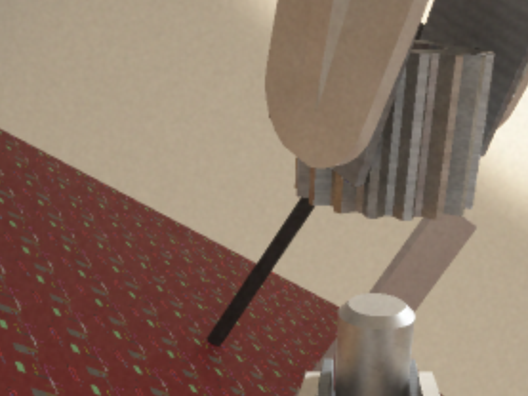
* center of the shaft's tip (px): (377, 304)
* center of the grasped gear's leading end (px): (383, 195)
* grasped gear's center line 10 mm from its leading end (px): (389, 134)
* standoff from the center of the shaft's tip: 18.7 mm
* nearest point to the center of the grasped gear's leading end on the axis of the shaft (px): (383, 200)
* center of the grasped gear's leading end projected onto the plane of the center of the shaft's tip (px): (377, 298)

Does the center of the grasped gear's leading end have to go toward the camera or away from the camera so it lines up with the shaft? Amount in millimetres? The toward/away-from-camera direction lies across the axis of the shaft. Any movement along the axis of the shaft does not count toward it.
2.6 mm toward
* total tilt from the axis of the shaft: 2°
